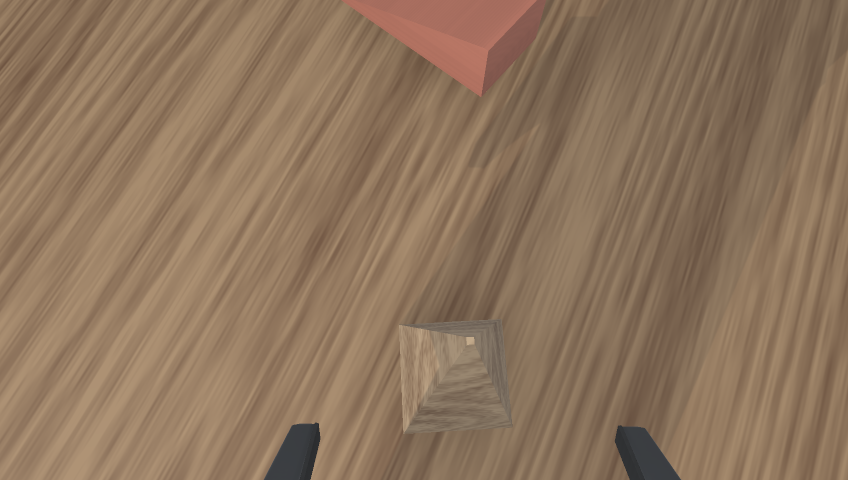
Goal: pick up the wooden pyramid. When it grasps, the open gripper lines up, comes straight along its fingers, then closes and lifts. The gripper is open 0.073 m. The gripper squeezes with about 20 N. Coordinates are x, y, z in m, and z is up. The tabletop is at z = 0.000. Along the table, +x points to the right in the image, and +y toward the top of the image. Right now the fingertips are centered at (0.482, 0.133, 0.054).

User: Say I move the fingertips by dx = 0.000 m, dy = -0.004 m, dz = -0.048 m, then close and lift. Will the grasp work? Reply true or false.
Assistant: false

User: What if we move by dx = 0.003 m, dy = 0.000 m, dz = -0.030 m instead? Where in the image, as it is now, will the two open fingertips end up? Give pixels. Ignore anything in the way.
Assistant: (351, 428) and (594, 431)
